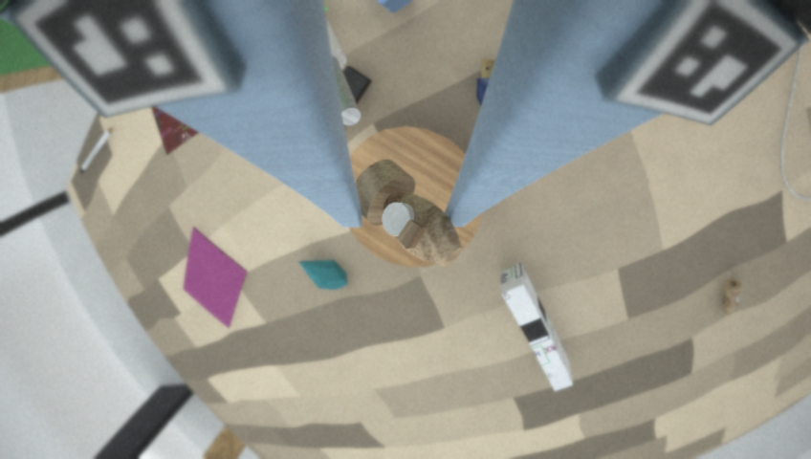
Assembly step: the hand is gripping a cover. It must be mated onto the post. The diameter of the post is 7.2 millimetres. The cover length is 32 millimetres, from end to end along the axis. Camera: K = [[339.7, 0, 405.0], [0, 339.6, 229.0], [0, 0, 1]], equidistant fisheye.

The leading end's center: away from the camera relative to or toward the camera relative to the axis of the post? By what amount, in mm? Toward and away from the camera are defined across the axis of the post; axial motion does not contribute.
2.9 mm away

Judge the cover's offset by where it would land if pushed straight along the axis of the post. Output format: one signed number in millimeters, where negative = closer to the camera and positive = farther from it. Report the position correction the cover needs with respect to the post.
-2.9

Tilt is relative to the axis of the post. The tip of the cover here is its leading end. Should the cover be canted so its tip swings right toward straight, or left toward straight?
Right

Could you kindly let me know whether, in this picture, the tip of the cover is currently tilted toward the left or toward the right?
The tip is tilted toward the left.

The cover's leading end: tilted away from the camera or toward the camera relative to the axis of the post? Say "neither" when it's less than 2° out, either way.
Toward

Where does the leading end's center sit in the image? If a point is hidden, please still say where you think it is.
(374, 184)

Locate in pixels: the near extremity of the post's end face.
(347, 108)

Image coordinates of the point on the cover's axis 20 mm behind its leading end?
(421, 228)

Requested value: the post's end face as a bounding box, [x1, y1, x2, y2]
[340, 108, 360, 125]

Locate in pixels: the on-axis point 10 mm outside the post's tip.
(356, 133)

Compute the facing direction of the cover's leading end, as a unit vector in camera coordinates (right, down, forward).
[-0.66, -0.63, 0.41]

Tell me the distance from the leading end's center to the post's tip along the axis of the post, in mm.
31.7

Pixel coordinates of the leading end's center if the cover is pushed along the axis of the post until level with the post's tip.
(351, 123)

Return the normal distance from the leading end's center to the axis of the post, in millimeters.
3.0
